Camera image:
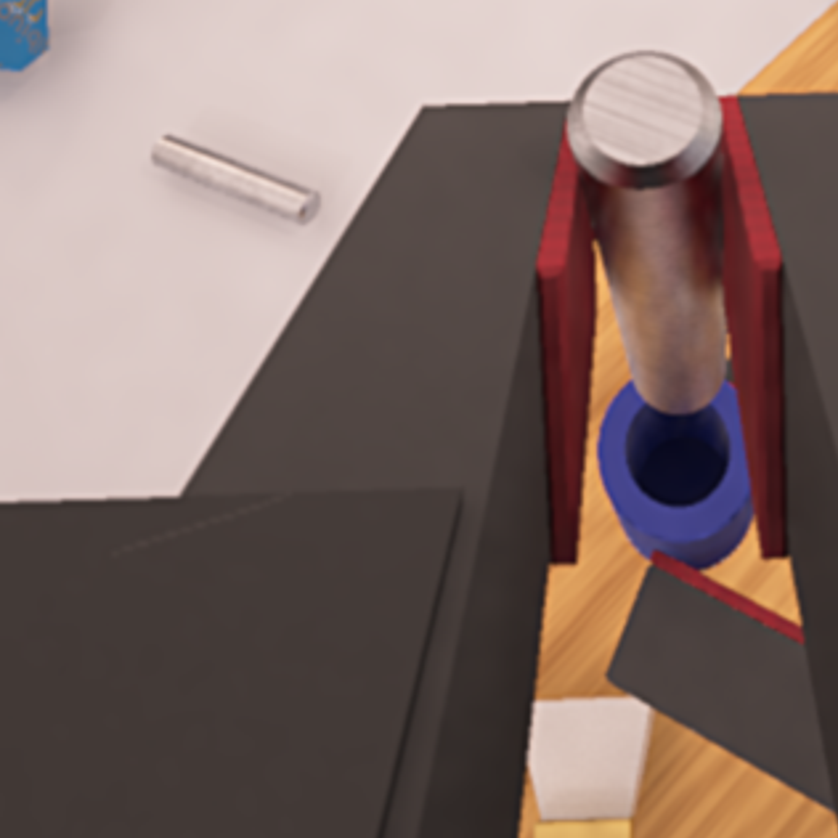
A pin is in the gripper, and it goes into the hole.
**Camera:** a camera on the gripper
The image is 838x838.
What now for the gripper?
Shift the pin 1.2 mm left and 4.4 mm down in the image. Then slide it straight in.
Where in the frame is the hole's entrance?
x=677, y=447
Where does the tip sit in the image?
x=678, y=365
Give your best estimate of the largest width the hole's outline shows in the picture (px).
117
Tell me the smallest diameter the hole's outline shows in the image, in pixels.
105
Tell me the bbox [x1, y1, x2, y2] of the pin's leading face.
[642, 327, 715, 404]
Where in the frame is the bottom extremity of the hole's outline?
x=678, y=508
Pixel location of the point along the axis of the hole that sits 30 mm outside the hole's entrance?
x=666, y=385
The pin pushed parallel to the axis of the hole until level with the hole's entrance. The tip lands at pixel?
x=685, y=412
